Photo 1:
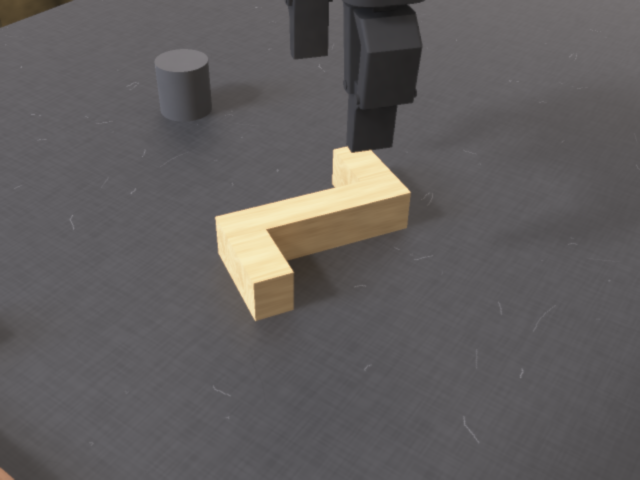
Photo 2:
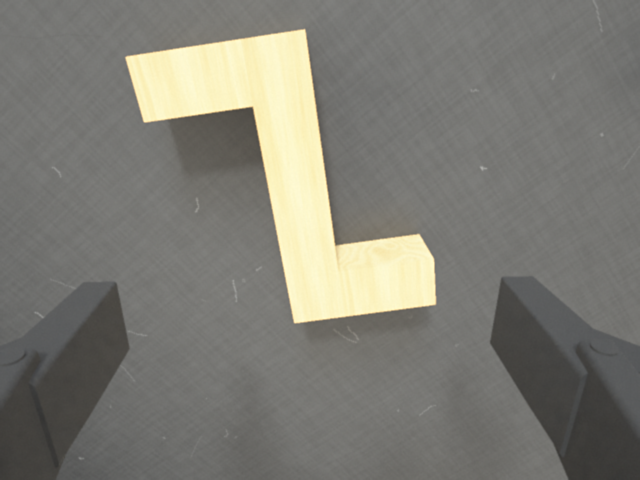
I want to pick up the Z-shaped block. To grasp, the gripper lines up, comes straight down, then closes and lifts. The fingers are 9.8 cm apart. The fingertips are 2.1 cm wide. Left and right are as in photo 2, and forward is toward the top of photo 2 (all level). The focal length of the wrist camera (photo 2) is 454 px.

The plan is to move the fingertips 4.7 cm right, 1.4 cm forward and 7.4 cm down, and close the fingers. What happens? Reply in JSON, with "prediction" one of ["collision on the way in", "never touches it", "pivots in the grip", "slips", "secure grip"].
{"prediction": "collision on the way in"}

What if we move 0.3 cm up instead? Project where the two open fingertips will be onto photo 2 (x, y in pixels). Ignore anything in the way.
(118, 324) and (500, 318)

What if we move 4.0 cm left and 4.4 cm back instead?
(11, 445) and (340, 438)
